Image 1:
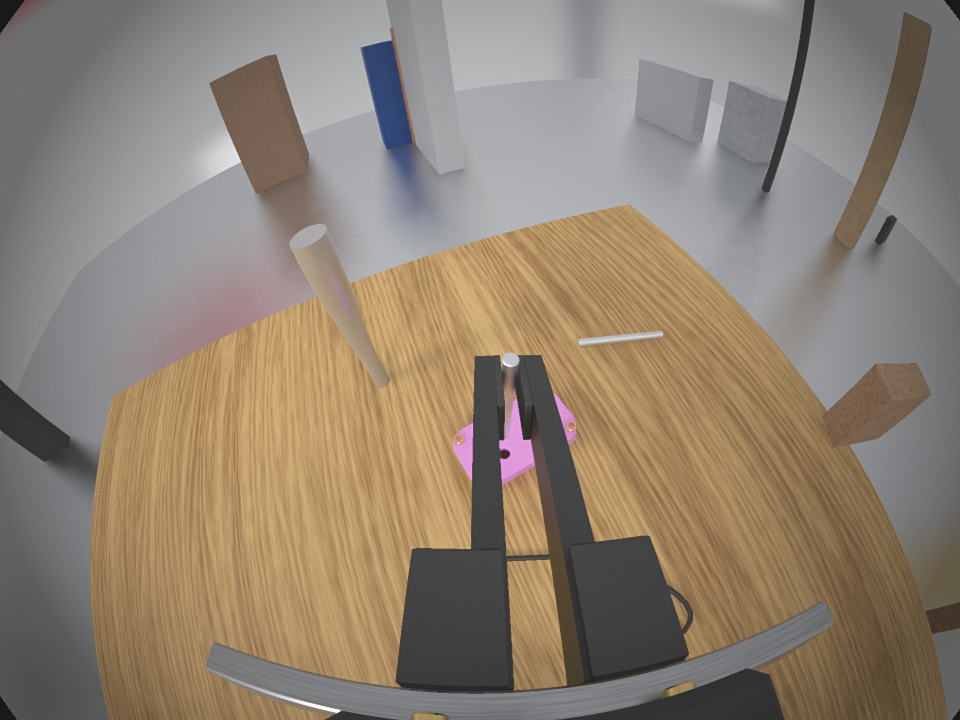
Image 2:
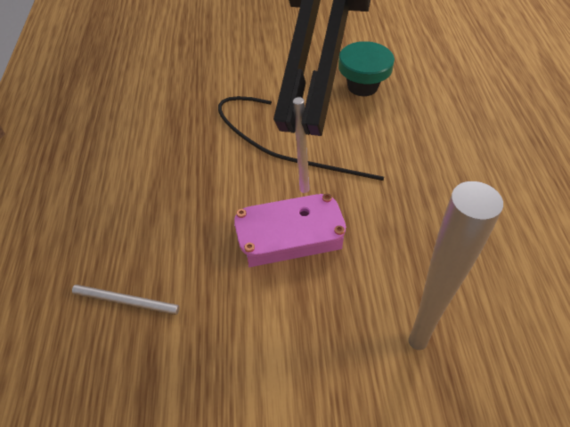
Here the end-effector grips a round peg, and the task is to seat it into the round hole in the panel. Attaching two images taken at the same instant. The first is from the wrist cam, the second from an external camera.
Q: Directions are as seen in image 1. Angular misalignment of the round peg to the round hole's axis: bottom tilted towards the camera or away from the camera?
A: Away
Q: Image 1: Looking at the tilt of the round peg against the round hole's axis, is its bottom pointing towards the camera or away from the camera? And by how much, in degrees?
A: Away, 3°
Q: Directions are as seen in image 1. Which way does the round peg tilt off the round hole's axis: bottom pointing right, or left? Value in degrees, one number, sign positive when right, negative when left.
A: -5
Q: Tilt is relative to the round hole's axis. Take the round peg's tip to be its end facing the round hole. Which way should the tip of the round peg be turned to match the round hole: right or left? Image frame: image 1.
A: Right
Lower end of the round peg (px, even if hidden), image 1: (502, 434)
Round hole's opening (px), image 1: (504, 452)
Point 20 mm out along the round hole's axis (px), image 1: (502, 437)
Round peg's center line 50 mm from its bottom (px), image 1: (508, 382)
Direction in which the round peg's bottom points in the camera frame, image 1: [0.00, 0.55, 0.83]
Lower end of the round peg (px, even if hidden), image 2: (304, 189)
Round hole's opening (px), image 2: (304, 211)
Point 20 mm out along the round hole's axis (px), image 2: (305, 190)
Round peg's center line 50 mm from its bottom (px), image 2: (300, 124)
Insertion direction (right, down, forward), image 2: [0.00, 0.63, 0.77]
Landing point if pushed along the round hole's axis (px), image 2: (303, 212)
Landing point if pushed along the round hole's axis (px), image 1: (504, 451)
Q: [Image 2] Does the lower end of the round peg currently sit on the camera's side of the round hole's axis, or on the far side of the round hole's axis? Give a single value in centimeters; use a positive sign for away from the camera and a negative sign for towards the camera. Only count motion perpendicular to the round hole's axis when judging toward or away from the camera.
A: -0.08
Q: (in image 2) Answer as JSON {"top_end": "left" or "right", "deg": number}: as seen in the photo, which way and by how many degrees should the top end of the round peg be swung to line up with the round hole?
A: {"top_end": "right", "deg": 4}
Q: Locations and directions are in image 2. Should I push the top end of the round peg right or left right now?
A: Right
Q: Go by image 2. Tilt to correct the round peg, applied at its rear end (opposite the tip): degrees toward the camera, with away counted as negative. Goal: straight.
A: 3°
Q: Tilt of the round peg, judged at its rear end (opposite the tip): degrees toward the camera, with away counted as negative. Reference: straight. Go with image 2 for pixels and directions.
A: -3°
